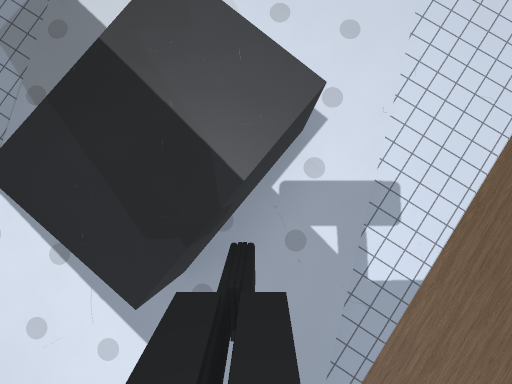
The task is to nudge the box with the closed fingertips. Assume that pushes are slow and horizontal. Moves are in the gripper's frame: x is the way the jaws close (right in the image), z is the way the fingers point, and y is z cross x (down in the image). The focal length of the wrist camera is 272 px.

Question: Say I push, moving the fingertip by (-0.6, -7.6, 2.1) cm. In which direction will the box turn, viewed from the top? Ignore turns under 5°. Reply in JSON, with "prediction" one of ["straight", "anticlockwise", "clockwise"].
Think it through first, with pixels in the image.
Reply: The push goes from (243, 262) to (230, 108).
In the image, it goes mostly up.
The center of mass is at (177, 145). Projected to the push's height, it's at (166, 136).
The push's line passes right of the center of mass.
Pushing up, right of the center of mass, turns it counterclockwise.
Answer: {"prediction": "anticlockwise"}
